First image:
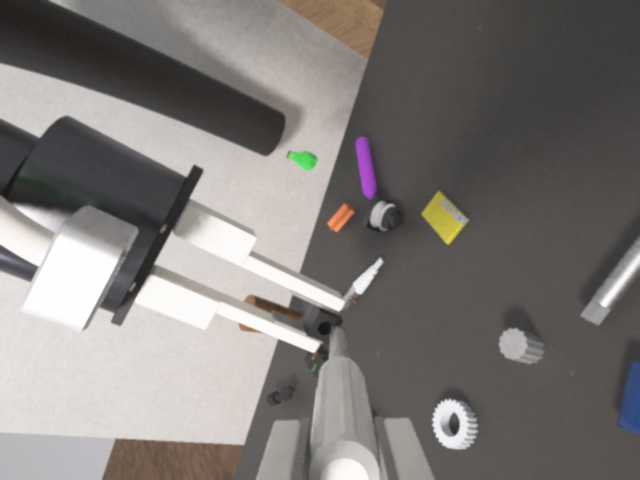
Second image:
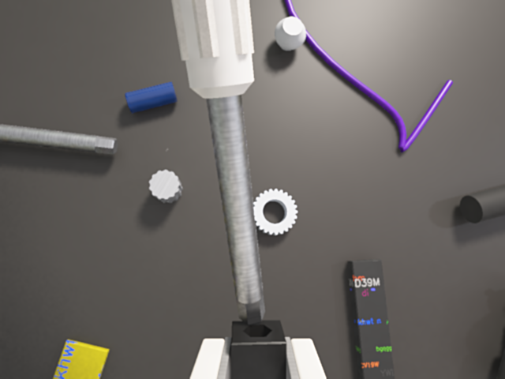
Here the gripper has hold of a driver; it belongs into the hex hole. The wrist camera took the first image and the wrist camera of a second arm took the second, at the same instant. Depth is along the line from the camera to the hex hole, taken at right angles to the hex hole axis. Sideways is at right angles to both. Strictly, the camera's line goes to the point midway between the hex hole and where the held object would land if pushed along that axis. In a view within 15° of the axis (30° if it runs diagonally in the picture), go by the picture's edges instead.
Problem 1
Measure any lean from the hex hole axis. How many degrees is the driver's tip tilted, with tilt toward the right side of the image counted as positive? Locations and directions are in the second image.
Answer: 6°
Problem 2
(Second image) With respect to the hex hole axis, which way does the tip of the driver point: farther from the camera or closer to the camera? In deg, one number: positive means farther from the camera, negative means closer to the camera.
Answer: 18
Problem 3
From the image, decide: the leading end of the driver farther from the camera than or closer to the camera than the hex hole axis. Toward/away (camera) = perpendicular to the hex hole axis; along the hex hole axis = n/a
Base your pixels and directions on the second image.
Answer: farther
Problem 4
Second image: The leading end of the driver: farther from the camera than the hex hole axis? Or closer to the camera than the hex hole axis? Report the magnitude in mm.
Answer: 8.1 mm farther
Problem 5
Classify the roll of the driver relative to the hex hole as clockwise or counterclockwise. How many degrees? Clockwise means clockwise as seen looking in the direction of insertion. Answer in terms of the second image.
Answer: 10 deg counterclockwise
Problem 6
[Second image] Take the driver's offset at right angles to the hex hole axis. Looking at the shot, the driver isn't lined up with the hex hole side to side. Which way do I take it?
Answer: Right
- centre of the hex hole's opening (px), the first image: (325,328)
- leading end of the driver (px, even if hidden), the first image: (338,332)
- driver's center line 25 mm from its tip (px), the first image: (338,342)
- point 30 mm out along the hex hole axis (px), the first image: (336,353)
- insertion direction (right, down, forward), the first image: [-0.20, -0.26, 0.94]
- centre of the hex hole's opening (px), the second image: (257,330)
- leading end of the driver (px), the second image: (252,316)
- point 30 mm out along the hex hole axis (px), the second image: (257,244)
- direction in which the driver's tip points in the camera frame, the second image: [0.10, 0.92, 0.37]
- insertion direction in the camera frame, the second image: [0.00, 1.00, 0.06]
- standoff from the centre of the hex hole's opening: 1.5 mm
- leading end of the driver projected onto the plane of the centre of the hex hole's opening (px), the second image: (252,320)
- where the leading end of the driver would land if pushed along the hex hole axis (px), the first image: (337,330)
